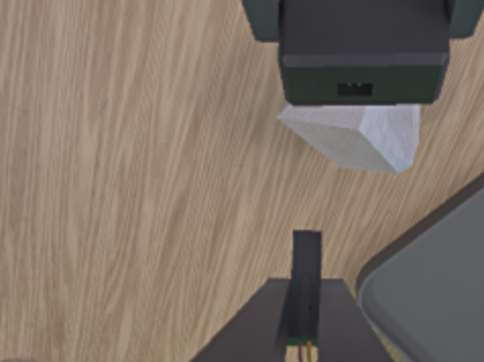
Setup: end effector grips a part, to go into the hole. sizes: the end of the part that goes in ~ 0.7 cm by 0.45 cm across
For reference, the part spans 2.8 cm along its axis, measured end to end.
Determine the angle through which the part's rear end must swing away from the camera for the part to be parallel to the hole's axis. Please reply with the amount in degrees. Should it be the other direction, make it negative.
16

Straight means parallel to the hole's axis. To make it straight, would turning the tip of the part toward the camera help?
Yes

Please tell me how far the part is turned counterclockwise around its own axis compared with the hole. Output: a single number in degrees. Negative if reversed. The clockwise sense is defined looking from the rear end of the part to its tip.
-2

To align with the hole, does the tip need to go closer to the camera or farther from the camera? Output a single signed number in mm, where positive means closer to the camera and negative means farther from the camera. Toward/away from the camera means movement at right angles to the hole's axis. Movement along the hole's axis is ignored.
25.9

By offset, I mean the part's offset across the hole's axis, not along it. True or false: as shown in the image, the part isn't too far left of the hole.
False

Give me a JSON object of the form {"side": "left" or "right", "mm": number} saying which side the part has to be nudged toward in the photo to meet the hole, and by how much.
{"side": "right", "mm": 10.4}

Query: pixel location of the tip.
(308, 234)

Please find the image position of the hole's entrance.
(354, 90)

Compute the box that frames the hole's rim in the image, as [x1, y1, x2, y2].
[336, 83, 373, 96]

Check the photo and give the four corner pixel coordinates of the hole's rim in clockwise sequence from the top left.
(336, 83), (373, 83), (372, 96), (337, 96)

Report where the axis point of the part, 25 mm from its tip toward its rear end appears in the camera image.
(304, 328)

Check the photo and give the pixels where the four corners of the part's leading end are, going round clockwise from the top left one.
(293, 229), (322, 229), (322, 240), (294, 239)

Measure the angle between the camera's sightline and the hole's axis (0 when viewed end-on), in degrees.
59°

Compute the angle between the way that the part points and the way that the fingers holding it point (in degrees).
37°

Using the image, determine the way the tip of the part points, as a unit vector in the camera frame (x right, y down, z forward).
[0.01, -0.89, 0.46]

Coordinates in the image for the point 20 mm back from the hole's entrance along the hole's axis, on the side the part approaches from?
(355, 180)

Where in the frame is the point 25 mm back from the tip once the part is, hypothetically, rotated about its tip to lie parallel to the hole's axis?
(307, 336)

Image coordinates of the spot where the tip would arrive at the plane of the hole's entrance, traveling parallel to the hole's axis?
(309, 146)

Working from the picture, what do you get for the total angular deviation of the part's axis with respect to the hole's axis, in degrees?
16°
